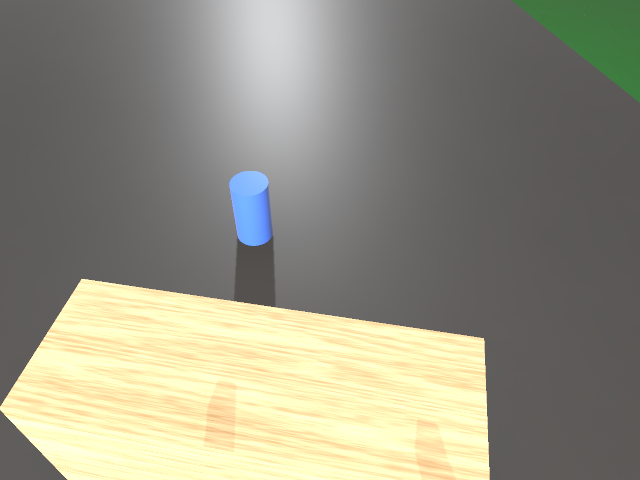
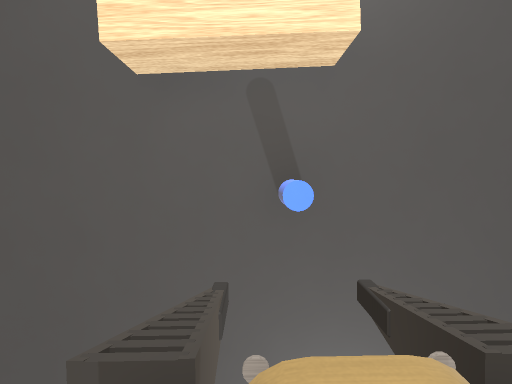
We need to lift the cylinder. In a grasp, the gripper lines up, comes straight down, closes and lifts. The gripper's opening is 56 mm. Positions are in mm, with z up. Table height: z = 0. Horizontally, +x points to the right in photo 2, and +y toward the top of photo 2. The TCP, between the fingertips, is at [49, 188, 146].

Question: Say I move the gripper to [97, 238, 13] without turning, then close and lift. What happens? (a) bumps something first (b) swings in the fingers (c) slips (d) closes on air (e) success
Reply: a

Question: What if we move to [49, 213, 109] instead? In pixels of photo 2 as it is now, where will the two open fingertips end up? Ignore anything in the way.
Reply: [233, 223] and [336, 222]

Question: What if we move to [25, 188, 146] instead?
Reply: [174, 292] and [303, 290]

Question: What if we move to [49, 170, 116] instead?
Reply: [232, 305] and [338, 303]

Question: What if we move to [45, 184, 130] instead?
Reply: [223, 288] and [338, 286]

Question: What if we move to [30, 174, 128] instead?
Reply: [193, 306] and [307, 304]

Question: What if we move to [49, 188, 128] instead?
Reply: [231, 279] and [345, 277]

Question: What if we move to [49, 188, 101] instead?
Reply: [234, 265] and [332, 263]
